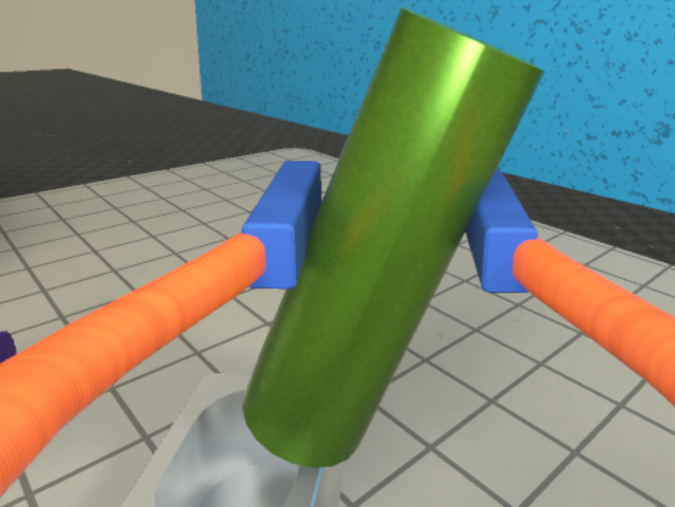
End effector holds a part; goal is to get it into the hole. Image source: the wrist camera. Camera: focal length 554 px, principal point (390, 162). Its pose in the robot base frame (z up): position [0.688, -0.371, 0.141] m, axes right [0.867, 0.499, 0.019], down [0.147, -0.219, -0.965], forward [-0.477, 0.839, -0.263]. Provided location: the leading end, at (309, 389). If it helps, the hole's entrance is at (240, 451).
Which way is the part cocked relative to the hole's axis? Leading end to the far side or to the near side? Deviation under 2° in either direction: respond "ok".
far side

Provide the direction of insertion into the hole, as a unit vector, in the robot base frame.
[0.00, 0.00, -1.00]

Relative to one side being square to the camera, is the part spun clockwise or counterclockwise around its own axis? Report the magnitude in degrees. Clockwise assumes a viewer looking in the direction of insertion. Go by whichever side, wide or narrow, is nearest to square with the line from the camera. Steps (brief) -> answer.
Across its leading end, its midline runs from (253, 369) to (363, 408)
Square to the camera, that would run from (256, 364) to (362, 414)
So it's rolled about 8° counterclockwise
Final answer: 8° counterclockwise

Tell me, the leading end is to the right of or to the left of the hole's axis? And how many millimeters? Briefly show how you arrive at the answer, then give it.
Leading end at (309, 389), hole at (240, 451)
Gap along the axis ≈ 7.3 mm
Pushed straight in, it lands at (310, 421)
Its miss has a component of 71.4 px right
Scale that way ≈ 5.49 px/mm
Offset = 71.4 / 5.49 = 13.0 mm
Final answer: 13.0 mm right

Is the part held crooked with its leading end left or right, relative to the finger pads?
left

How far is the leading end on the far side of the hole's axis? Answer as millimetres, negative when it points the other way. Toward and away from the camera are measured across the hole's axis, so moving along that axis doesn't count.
5.2

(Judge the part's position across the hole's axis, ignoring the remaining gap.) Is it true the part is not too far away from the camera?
No

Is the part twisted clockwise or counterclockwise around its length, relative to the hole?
counterclockwise

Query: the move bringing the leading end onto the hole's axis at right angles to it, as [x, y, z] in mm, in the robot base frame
[-6.0, -12.7, 0.0]

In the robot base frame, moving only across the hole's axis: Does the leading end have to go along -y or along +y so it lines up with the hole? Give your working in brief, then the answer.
Move right ≈ -13.0 mm, along [0.73, 0.68, 0.00]
Move to the far side ≈ -5.2 mm, along [-0.68, 0.73, 0.00]
y: -13.0 × 0.68 + -5.2 × 0.73 = -12.6 mm
Final answer: -y

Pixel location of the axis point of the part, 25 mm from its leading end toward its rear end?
(357, 281)

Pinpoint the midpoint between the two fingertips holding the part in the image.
(390, 186)

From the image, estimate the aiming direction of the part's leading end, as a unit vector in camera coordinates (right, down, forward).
[-0.39, 0.88, 0.27]

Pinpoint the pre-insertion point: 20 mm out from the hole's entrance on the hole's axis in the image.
(234, 355)

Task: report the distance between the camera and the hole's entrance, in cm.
11.6 cm
